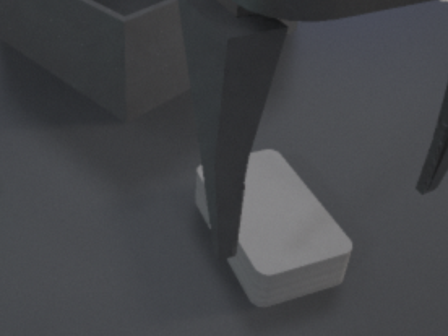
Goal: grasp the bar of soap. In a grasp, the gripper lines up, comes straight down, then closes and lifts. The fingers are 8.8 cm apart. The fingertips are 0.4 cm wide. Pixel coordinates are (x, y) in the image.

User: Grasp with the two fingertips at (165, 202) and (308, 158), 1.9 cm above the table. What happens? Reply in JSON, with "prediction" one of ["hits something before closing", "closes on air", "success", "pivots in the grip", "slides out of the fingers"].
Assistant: {"prediction": "success"}
